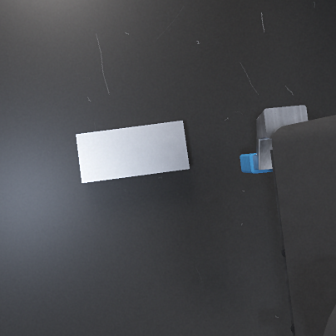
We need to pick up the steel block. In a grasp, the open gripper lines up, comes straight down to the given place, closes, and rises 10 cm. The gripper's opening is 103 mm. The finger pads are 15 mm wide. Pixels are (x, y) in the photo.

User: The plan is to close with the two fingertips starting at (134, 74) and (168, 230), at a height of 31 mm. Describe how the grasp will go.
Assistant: The fingers miss it, and close on air.
